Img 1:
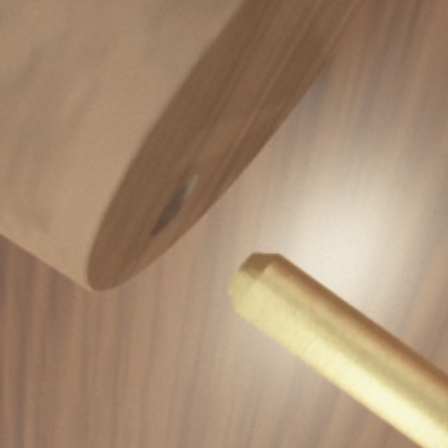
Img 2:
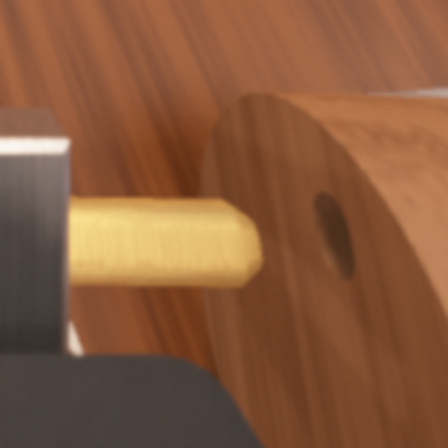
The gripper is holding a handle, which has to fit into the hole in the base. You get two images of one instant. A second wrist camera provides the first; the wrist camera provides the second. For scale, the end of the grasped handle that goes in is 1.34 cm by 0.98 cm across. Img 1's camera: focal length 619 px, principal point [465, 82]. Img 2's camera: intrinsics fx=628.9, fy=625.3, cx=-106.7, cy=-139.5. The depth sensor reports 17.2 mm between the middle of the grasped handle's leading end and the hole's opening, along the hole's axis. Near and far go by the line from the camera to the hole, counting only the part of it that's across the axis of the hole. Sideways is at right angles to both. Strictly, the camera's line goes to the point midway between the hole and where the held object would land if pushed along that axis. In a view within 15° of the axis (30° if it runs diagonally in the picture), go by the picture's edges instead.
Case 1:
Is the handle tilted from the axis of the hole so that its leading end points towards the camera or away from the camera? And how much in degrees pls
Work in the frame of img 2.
away, 4 degrees

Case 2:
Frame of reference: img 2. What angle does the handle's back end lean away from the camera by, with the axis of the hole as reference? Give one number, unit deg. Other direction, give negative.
-4

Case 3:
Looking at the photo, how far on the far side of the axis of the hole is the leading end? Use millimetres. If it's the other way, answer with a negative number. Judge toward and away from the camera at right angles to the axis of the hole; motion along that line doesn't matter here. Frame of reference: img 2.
-5.2

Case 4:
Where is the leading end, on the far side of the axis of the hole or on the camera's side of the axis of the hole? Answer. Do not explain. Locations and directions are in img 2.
camera's side

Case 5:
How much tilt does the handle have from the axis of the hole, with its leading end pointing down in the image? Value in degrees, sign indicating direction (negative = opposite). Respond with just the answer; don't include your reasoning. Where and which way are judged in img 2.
-1

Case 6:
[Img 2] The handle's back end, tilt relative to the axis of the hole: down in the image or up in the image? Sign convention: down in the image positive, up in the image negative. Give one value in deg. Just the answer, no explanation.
1
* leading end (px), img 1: [240, 270]
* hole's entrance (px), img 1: [175, 205]
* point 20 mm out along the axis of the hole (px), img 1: [264, 264]
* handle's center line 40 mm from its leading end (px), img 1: [419, 399]
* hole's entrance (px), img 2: [332, 234]
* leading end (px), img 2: [251, 242]
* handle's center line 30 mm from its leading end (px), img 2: [83, 239]
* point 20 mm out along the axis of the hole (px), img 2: [221, 229]
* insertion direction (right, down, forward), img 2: [1.00, 0.01, -0.07]
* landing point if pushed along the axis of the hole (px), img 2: [352, 247]
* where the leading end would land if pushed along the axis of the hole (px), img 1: [159, 217]

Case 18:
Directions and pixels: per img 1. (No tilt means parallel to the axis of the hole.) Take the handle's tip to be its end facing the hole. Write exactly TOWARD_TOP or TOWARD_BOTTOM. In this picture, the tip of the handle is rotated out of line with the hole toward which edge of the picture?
TOWARD_TOP
